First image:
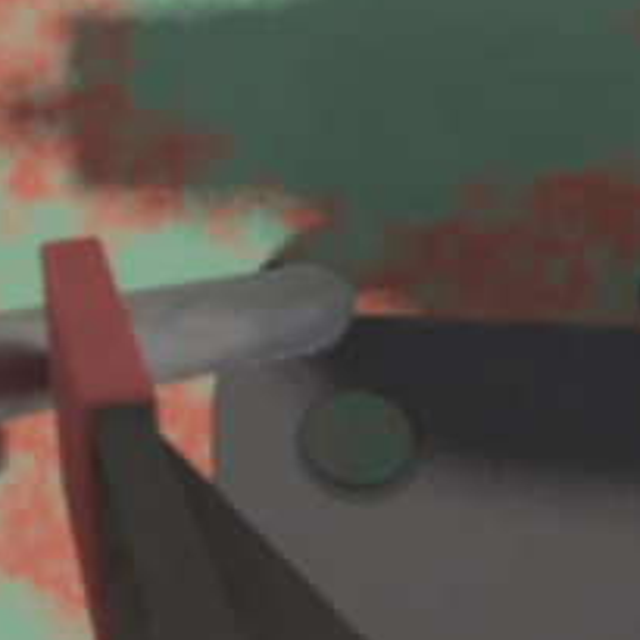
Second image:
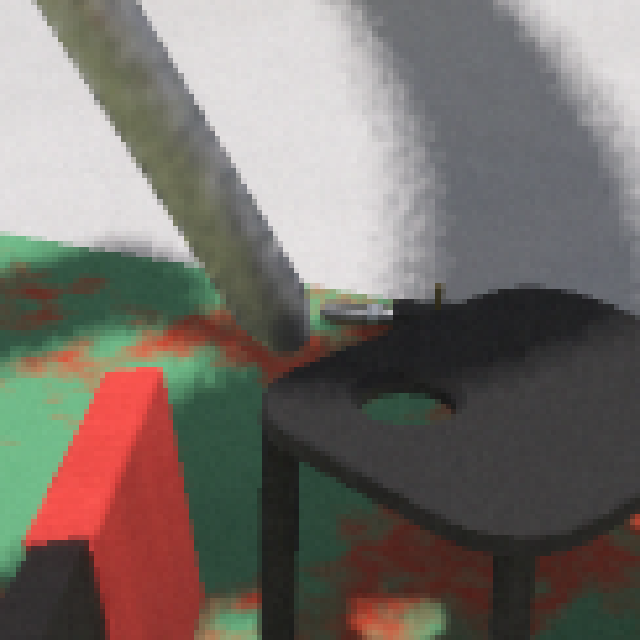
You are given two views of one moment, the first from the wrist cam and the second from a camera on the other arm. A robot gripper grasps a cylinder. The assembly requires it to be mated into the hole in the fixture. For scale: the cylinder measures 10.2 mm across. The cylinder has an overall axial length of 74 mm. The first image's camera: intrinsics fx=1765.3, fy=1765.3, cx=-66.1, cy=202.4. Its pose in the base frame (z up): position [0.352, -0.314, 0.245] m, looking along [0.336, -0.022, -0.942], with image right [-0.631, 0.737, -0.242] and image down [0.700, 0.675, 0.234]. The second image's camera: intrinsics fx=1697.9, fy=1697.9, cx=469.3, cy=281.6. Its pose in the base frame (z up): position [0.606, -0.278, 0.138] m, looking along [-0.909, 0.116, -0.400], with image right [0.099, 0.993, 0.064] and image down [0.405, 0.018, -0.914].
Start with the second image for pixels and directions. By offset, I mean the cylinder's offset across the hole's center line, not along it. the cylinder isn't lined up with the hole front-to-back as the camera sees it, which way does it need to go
forward, toward the camera

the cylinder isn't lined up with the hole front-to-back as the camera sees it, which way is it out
back, away from the camera

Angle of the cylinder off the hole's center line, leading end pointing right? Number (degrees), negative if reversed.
25

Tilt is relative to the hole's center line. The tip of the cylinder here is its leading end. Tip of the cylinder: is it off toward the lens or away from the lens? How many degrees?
Away from the lens, 15°

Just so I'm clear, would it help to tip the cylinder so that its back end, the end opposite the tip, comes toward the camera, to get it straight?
No
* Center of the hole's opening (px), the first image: (358, 445)
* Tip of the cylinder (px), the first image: (335, 302)
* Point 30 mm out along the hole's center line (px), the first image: (353, 548)
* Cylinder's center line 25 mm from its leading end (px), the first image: (218, 324)
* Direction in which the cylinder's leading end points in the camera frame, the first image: [0.67, -0.05, 0.74]
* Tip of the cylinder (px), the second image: (292, 339)
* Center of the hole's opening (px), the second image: (408, 396)
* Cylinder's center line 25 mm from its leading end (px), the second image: (207, 200)
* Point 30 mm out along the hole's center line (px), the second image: (420, 178)
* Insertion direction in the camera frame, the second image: [-0.06, 0.91, 0.40]
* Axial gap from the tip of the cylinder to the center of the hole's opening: 2.3 mm
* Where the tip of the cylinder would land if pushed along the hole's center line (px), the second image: (291, 354)
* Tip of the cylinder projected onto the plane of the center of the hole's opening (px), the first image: (335, 296)

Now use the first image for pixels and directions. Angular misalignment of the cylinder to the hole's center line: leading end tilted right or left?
Right

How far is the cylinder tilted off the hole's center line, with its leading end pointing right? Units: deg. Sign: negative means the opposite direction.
28
